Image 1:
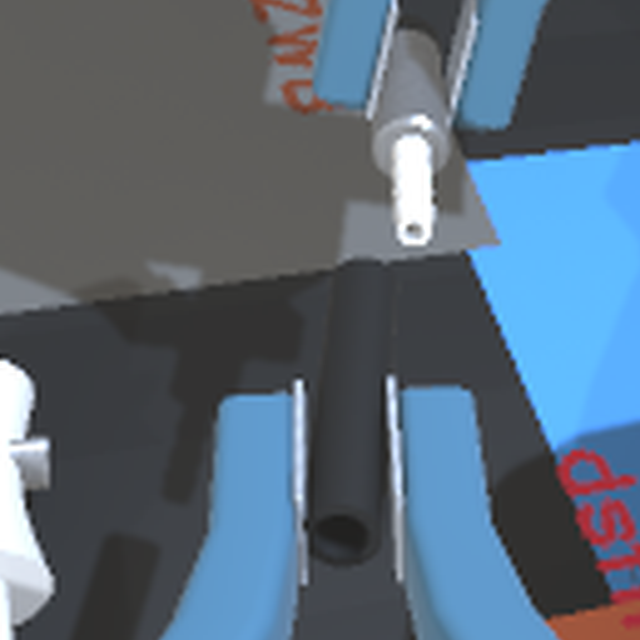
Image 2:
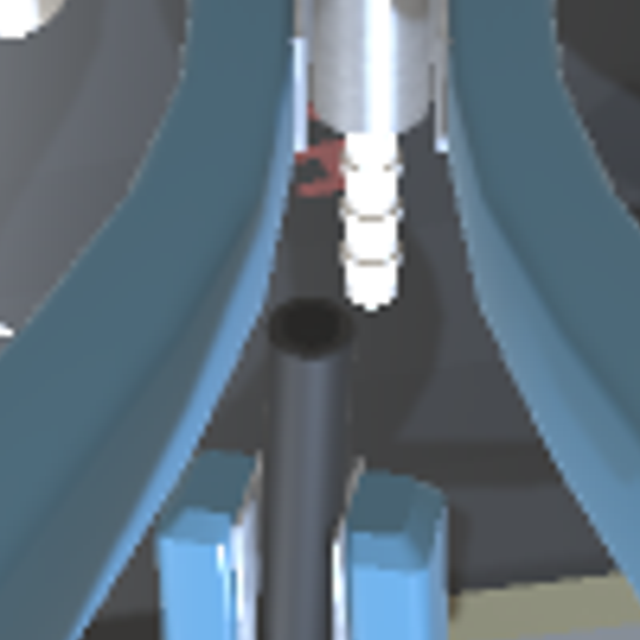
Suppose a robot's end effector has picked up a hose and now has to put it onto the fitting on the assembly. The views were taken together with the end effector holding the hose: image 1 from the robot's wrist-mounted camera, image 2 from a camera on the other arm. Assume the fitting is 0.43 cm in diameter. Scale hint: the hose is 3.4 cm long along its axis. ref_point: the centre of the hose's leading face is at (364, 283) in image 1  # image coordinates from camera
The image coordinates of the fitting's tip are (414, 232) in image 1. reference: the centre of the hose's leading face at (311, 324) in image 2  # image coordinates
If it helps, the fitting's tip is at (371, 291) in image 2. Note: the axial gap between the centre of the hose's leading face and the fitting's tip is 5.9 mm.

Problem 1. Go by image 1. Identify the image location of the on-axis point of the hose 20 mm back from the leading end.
(352, 417)

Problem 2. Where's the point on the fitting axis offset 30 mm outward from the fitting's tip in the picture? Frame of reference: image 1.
(423, 422)

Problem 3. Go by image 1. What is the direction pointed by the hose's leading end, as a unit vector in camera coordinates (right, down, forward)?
[0.05, -0.50, 0.87]

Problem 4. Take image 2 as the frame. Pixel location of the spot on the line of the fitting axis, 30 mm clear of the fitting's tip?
(371, 598)

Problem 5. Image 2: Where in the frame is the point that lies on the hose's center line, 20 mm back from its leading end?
(302, 518)

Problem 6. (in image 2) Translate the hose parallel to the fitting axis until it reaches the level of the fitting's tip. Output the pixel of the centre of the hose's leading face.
(310, 262)

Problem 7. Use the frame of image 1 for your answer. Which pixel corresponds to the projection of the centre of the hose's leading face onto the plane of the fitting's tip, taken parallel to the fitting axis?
(364, 251)

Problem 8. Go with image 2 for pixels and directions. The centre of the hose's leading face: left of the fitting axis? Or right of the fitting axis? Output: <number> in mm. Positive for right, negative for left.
-4.6

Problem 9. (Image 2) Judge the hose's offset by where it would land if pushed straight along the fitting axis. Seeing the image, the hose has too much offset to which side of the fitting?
The left

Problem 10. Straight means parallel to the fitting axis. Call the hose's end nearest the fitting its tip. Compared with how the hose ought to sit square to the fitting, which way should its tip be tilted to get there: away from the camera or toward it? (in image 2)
Away from the camera

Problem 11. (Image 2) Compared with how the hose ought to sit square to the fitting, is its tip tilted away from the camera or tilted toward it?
Toward it

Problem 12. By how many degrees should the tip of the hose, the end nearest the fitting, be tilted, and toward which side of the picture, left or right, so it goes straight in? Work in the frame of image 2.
3° to the left

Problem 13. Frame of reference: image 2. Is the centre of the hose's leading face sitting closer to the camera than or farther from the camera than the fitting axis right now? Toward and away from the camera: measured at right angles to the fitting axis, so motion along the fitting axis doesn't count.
Farther
